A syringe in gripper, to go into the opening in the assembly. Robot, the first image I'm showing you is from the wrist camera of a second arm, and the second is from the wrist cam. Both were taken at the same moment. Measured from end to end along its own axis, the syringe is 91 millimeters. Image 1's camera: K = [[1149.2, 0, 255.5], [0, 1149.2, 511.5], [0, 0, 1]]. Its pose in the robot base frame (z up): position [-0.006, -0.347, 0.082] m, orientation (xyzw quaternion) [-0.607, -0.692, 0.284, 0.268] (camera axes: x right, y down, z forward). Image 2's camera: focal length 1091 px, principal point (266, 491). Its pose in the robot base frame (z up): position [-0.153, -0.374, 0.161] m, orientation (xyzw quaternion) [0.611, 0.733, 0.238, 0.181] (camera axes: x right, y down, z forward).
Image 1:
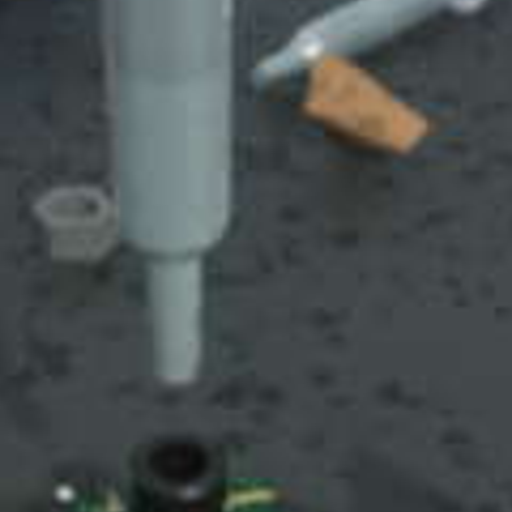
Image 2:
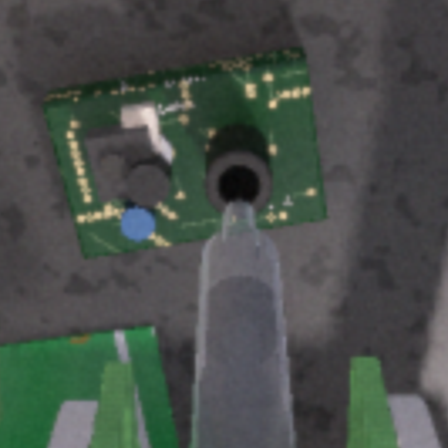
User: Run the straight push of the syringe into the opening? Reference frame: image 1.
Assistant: Yes. It's lined up and straight, so slide it straight in.
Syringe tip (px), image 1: (176, 370)
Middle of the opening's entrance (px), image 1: (178, 461)
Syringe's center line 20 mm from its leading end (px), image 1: (171, 188)
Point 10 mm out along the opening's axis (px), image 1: (176, 387)
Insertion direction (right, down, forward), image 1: [-0.03, 0.72, 0.70]
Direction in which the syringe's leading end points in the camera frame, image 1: [-0.03, 0.72, 0.70]
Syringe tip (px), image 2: (239, 215)
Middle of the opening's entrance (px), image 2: (238, 186)
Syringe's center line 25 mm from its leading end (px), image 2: (240, 288)
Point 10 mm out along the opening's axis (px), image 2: (239, 209)
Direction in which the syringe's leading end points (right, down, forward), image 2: [-0.03, -0.57, 0.82]
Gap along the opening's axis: 12.1 mm
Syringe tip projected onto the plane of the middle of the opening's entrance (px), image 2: (238, 186)
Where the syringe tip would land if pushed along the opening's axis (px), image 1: (178, 461)
